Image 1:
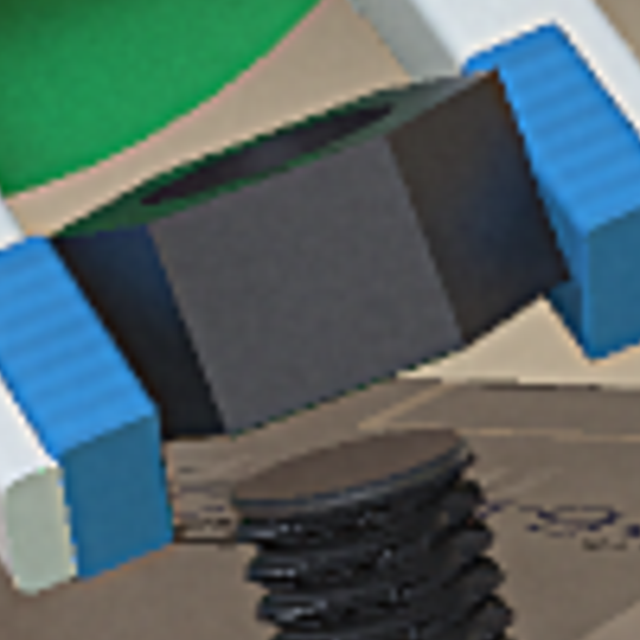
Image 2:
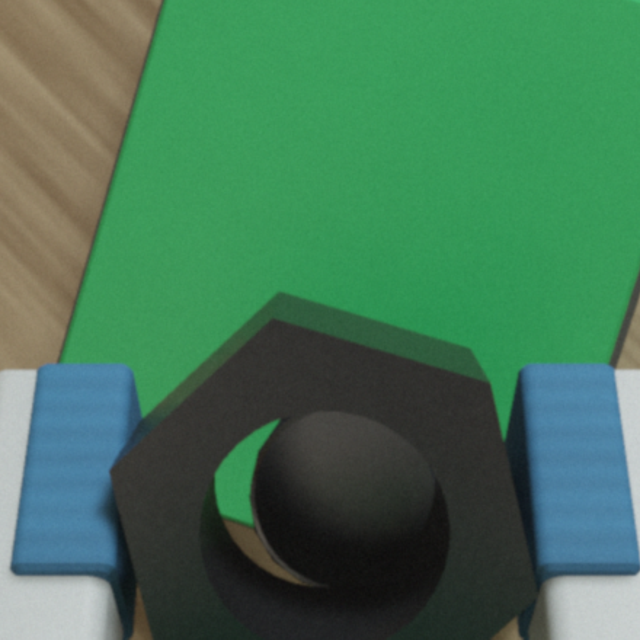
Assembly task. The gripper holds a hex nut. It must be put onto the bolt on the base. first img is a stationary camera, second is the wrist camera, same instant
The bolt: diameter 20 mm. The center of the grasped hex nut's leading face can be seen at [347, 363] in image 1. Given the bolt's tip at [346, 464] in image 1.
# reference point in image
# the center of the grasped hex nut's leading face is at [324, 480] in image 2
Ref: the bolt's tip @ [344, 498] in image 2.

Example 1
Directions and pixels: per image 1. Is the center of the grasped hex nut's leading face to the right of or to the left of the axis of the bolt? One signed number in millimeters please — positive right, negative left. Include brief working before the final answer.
Leading end at [347, 363], bolt at [346, 464]
Gap along the axis ≈ 8.1 mm
Pushed straight on, it lands at [373, 464]
Its miss has a component of 25.8 px right
Scale that way ≈ 13.11 px/mm
Offset = 25.8 / 13.11 = 2.0 mm
So: +2.0
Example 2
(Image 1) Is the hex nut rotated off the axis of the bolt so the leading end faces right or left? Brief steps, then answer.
Leading end at [347, 363]
10 mm back along its center line: [300, 240]
If it were straight, that would be at [315, 236]
The difference has a component of 15.3 px left
At about 13.24 px/mm, that's 15.3 / 13.24 = 1.2 mm
Its back end leans asin(1.2 / 10) = 7° that way, so its leading end points right
So: right
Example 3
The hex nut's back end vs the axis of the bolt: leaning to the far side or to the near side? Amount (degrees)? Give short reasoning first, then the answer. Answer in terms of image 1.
If it were straight, the hex nut would be seen about 80° from end-on
It's seen about 82° from end-on
Its back end leans 82 - 80 = 2° to the far side, so its leading end points to the near side
So: 2° to the far side
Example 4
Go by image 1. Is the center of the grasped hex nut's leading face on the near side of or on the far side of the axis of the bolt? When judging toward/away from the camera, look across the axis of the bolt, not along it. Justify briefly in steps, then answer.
Image 1: leading end at [347, 363], bolt at [346, 464]
Image 2: leading end at [324, 480], bolt at [344, 498]
Let g be the gap along the axis, d the offset away from image 1's camera, and s the offset to the right in image 1
s ≈ 2.0 mm
In image 1 it looks 7.4 mm out along the axis: 0.98 g + 0.19 d = 7.4
In image 2 it looks -0.8 mm out along the axis: 0.23 g + 0.97 d + 0.13 s = -0.8
Solving: g = 8.1 mm, d = -3.0 mm
So: near side
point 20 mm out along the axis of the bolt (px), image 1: [282, 213]
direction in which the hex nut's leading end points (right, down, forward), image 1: [0.35, 0.92, 0.15]
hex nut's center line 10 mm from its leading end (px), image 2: [324, 510]
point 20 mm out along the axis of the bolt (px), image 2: [323, 547]
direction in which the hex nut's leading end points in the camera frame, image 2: [0.00, -0.13, 0.99]
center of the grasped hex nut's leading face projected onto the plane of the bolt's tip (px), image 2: [333, 464]
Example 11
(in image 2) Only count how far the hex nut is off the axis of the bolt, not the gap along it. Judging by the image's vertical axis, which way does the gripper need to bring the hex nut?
Down
